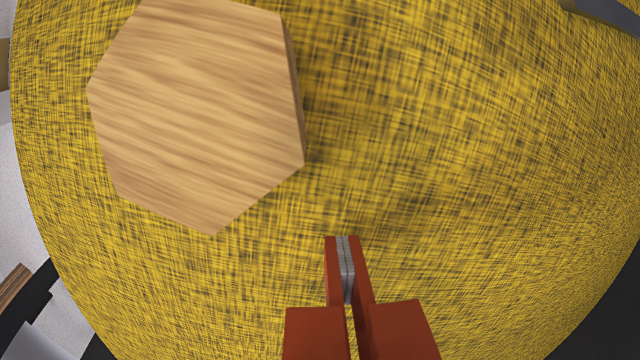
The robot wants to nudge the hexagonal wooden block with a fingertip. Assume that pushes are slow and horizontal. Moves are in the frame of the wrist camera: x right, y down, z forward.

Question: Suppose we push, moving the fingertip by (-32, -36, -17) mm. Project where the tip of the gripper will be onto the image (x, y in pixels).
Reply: (240, 150)

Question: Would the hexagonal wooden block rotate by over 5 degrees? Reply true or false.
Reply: false

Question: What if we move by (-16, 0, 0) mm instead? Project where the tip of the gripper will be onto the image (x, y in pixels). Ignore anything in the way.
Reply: (298, 252)

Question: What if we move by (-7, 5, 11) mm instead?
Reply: (320, 256)
